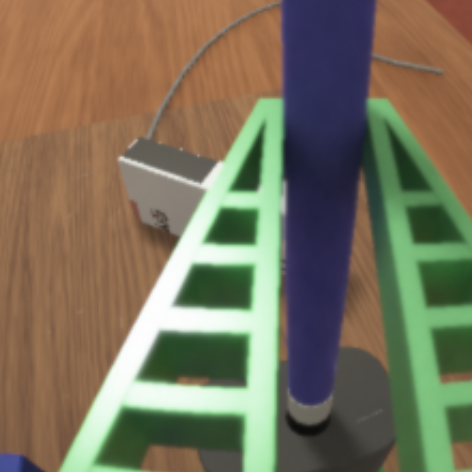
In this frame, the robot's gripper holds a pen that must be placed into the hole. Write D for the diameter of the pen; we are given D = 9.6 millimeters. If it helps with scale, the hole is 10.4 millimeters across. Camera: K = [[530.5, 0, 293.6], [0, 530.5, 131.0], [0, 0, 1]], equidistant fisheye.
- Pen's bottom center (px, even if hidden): (309, 407)
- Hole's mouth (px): (308, 416)
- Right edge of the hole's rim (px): (330, 417)
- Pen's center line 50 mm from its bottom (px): (316, 278)
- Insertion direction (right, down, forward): [0.00, 0.78, 0.62]
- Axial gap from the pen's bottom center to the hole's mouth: 2.5 mm
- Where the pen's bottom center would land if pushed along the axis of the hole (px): (309, 410)
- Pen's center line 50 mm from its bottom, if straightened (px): (318, 284)
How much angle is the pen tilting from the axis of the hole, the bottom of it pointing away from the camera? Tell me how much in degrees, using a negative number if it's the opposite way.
-1
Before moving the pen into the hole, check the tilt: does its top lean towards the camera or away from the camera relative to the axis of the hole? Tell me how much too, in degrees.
Away, 1°
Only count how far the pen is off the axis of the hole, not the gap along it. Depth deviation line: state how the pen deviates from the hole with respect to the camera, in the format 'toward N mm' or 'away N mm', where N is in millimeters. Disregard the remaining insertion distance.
away 1.5 mm
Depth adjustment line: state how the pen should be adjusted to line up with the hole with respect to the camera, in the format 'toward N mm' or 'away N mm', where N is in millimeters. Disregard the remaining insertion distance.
toward 1.5 mm
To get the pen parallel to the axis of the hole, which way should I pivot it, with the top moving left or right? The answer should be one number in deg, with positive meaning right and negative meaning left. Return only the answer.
0
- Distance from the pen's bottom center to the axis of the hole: 1.5 mm
